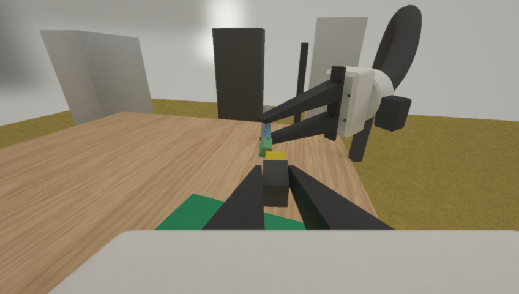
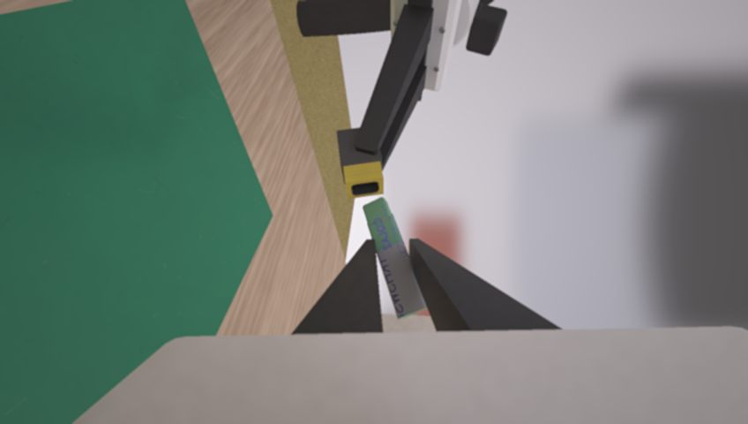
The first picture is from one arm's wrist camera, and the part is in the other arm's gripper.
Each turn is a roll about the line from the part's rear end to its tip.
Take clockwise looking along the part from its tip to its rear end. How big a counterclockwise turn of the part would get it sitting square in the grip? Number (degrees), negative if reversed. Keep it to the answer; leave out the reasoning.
21
